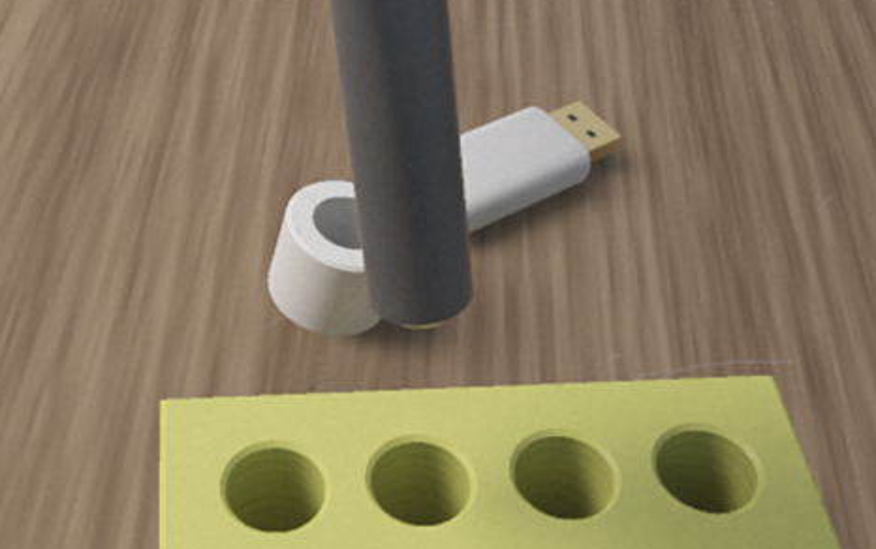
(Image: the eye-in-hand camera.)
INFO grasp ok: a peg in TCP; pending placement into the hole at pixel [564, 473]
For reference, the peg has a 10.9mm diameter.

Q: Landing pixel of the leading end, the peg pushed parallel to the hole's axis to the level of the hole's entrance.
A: (405, 467)
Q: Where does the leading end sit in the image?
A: (421, 303)
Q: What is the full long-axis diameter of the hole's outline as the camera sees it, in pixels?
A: 104 px
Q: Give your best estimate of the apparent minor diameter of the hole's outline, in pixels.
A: 81 px
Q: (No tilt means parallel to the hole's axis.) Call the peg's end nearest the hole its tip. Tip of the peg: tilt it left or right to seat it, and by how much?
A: Left by 10°
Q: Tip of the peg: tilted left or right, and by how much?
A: Right by 10°
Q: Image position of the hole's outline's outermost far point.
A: (569, 433)
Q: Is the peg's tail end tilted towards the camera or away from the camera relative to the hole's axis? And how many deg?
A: Away, 10°
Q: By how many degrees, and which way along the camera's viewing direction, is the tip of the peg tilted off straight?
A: 10° toward the camera
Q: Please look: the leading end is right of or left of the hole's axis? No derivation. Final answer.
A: Left
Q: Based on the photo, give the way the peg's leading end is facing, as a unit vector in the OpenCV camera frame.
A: [0.13, 0.88, 0.46]
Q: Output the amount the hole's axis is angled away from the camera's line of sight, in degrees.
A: 37°
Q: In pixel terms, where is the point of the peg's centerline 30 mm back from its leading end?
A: (393, 43)
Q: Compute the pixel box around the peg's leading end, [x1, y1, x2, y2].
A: [381, 279, 461, 328]
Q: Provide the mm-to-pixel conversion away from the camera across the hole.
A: 7.2
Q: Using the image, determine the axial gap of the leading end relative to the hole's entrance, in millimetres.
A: 27.8 mm
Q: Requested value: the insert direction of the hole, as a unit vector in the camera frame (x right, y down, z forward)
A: [0.00, 0.77, 0.64]
